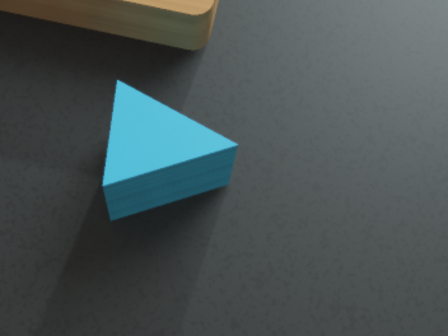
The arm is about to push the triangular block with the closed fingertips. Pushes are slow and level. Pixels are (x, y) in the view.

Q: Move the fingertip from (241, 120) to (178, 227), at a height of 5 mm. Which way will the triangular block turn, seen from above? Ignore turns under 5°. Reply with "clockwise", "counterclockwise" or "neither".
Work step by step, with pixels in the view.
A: In the view, it goes mostly down.
The center of mass is at (153, 157). Projected to the push's height, it's at (154, 172).
The push's line passes right of the center of mass.
Pushing down, right of the center of mass, turns it clockwise.
Answer: clockwise
